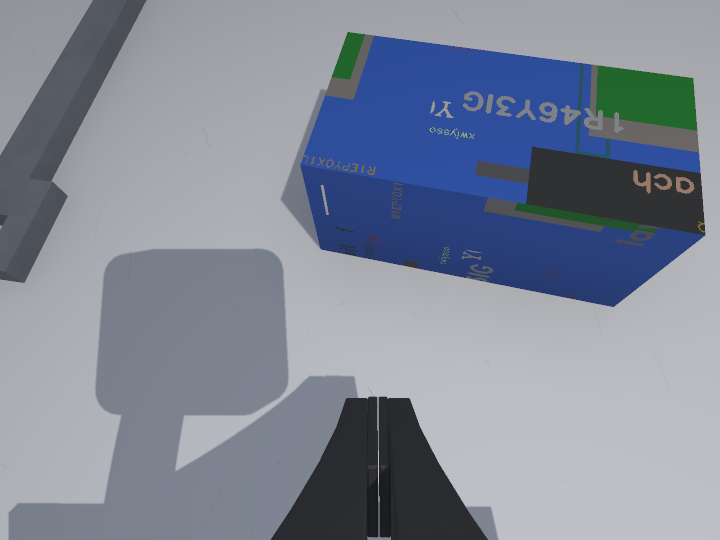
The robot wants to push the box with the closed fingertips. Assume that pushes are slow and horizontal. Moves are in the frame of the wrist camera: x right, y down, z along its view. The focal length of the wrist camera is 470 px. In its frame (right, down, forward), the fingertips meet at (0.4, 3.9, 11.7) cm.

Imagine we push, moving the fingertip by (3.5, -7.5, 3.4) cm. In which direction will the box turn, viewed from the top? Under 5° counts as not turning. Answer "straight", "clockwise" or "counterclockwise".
straight

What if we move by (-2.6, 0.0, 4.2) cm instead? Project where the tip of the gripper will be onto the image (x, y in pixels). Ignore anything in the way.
(294, 385)

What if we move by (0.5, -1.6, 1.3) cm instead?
(395, 351)
